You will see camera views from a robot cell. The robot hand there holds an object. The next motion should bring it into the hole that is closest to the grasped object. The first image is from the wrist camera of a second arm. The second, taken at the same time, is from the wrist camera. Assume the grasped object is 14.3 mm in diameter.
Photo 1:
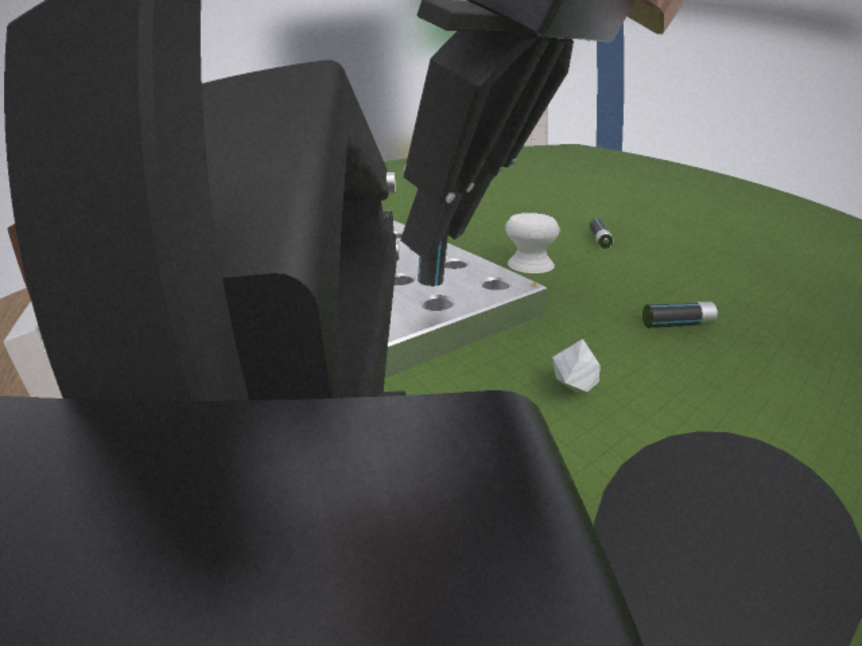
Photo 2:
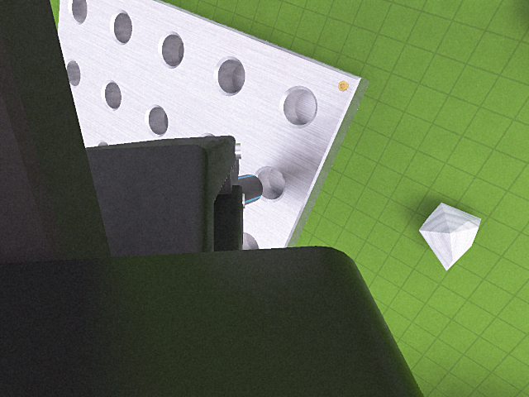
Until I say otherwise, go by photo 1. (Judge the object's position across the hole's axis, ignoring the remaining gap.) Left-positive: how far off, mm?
3.3 mm
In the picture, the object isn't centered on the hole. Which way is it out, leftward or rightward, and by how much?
Leftward, 3.3 mm
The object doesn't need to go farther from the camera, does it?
No, it doesn't.
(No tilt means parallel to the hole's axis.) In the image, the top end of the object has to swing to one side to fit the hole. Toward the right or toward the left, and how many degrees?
Toward the left, 8°
